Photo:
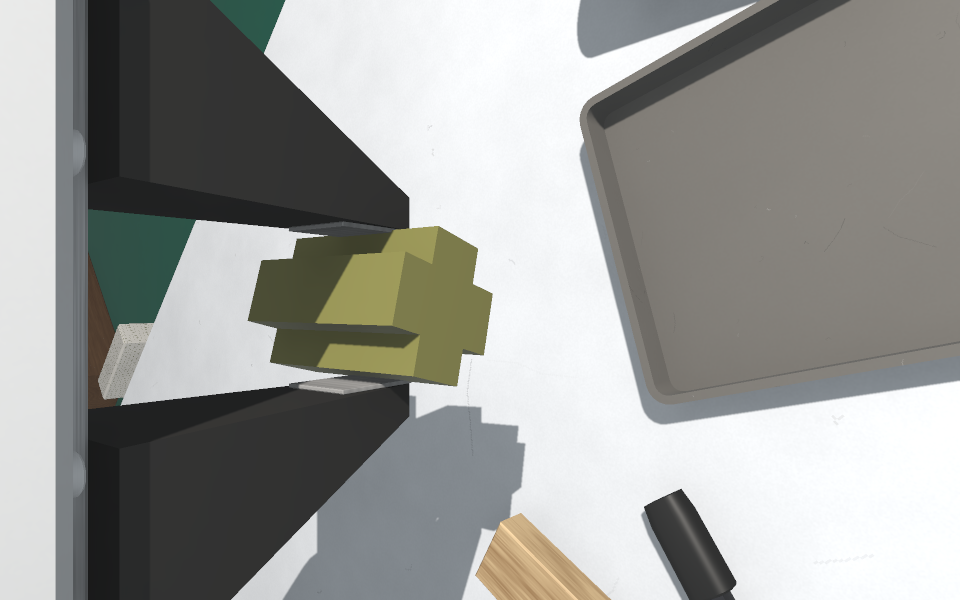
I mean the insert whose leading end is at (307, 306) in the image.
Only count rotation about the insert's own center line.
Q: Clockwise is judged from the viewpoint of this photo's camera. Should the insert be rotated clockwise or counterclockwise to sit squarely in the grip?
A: counterclockwise
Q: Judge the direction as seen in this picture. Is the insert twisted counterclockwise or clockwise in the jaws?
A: clockwise
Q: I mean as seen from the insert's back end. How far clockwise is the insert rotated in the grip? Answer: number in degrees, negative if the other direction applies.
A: +15
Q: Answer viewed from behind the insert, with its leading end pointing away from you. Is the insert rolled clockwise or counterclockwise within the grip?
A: clockwise
